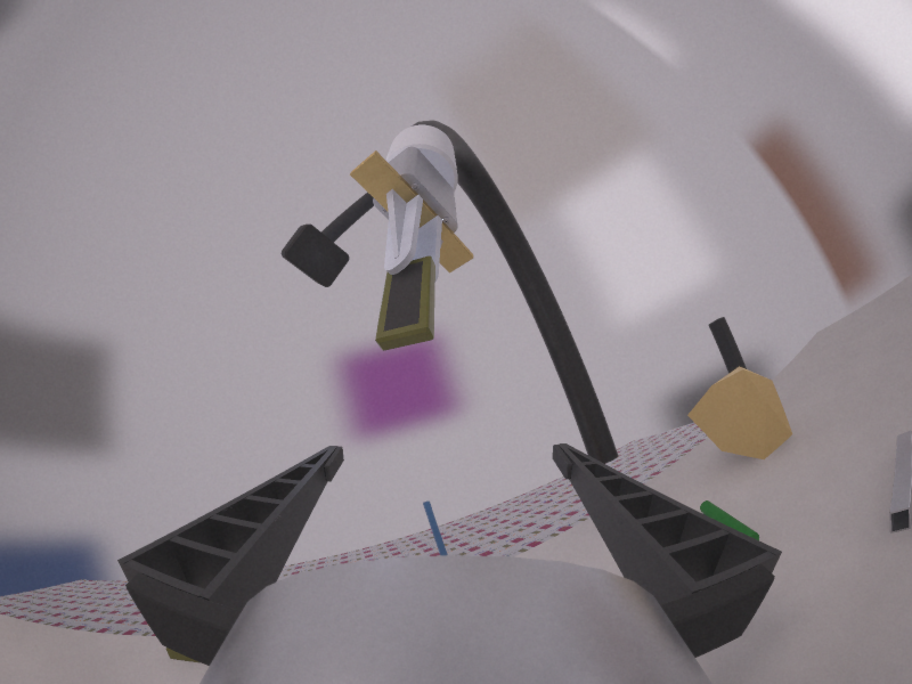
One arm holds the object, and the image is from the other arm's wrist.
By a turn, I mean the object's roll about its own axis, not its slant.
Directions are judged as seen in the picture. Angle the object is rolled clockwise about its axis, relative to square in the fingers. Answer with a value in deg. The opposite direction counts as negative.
+20

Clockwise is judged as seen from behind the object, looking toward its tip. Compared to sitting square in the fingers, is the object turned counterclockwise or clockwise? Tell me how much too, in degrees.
counterclockwise, 20 degrees

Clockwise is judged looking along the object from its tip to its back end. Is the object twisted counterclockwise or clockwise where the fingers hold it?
clockwise

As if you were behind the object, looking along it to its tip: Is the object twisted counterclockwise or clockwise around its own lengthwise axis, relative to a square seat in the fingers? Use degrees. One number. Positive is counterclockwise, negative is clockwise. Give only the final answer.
+20
